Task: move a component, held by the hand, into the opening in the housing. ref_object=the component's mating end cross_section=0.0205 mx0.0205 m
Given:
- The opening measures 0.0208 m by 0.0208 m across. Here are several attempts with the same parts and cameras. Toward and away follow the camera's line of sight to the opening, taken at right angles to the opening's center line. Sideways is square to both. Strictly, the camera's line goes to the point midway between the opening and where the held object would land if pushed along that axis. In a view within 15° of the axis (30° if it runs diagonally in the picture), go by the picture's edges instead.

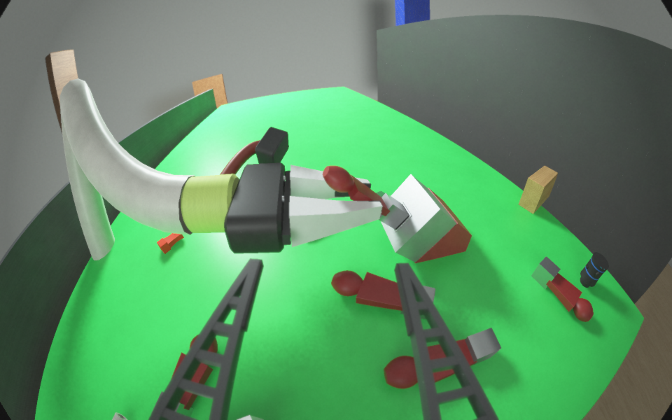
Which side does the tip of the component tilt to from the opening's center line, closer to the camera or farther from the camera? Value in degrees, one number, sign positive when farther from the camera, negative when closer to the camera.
0

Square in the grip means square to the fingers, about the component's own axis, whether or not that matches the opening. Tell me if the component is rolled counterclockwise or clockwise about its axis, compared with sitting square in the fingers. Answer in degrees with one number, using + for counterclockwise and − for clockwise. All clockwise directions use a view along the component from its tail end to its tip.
0

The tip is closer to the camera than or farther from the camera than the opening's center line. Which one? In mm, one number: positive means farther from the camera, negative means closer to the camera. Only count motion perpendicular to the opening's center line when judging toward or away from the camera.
0.1

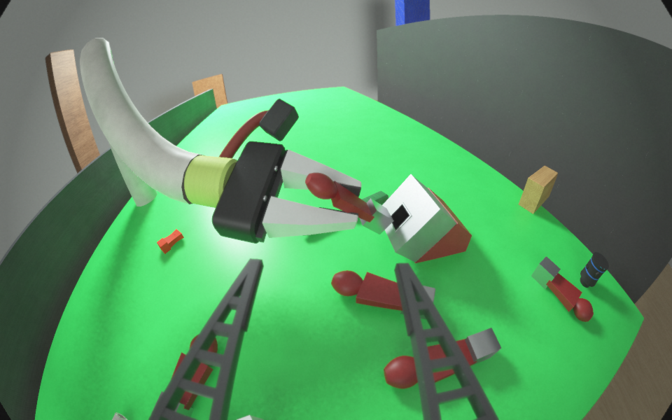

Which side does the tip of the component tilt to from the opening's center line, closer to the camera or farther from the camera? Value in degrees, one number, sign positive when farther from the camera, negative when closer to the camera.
1

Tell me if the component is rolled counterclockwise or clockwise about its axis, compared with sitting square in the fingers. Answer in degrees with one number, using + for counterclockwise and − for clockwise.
29

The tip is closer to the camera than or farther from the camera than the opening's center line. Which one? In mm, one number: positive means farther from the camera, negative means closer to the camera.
5.1

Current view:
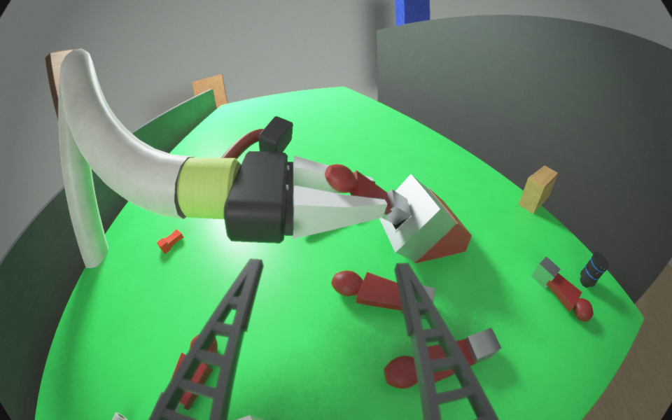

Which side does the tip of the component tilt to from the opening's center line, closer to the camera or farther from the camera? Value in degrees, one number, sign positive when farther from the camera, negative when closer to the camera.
2

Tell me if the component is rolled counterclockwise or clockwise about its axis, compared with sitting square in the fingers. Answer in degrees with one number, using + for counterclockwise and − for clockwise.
-19

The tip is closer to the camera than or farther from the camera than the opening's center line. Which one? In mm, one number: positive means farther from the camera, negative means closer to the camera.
-1.7
